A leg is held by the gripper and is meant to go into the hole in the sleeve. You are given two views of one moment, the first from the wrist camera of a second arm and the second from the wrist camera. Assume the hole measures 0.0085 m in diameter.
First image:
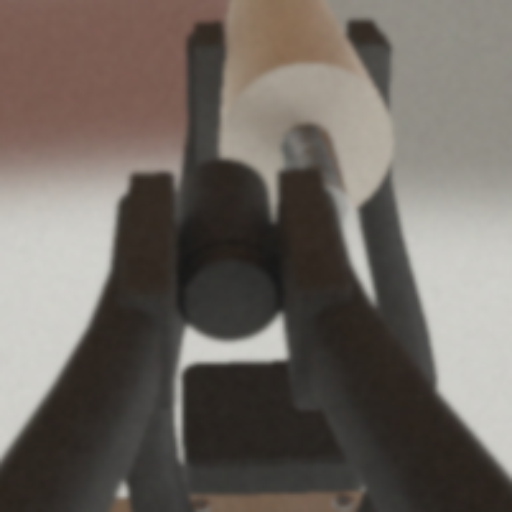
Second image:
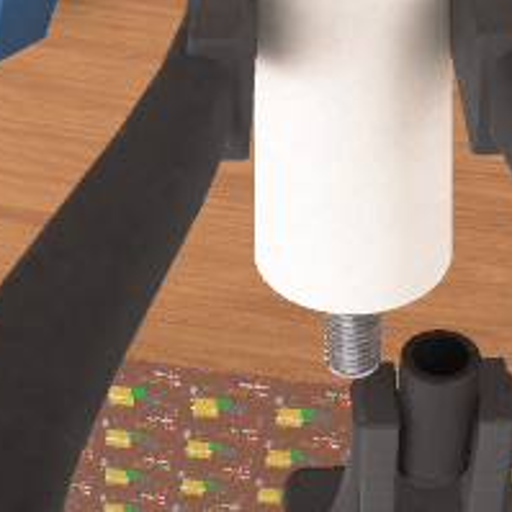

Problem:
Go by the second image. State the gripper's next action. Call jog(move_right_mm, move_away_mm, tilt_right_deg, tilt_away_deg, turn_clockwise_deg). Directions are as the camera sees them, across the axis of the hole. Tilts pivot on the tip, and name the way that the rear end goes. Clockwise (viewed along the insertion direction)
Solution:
jog(12.5, 4.4, 0, 0, 0)

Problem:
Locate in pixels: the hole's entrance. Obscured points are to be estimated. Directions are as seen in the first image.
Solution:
(223, 199)

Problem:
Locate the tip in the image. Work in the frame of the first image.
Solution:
(321, 210)

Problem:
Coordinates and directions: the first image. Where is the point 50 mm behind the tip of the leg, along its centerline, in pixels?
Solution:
(291, 78)

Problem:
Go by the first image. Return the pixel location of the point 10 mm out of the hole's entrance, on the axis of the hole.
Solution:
(221, 167)

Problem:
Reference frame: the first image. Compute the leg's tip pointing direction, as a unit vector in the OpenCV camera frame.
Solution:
[-0.01, 0.39, -0.92]

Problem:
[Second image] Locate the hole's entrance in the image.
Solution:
(440, 355)

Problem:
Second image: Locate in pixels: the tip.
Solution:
(352, 359)

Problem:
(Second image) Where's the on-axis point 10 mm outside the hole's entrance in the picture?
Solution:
(444, 306)

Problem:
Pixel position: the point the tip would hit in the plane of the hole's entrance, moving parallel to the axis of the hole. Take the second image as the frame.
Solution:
(352, 374)

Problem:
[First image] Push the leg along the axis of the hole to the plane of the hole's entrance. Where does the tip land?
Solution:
(323, 220)
